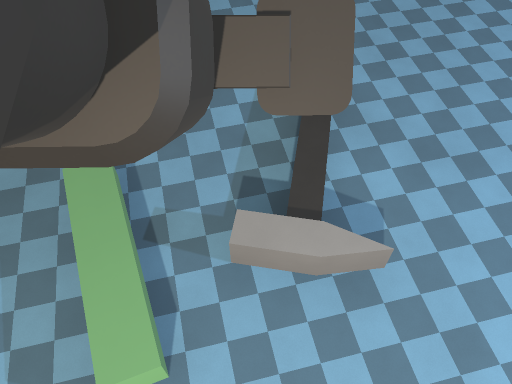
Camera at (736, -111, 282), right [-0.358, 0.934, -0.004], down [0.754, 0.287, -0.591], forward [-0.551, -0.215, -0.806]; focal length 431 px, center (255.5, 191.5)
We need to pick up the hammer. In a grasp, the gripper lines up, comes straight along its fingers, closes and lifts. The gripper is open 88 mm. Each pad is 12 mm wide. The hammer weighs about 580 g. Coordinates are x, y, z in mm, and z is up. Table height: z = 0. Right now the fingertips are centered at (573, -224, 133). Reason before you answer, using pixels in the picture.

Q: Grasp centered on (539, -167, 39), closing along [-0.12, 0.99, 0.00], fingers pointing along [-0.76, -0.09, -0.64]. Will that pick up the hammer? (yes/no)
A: Open fingertips: (224, 152) and (342, 174)
Their height above the table: 39 mm
Way in: clear.
Between the pads: nothing. They close 17 mm to the side of it.
Answer: no
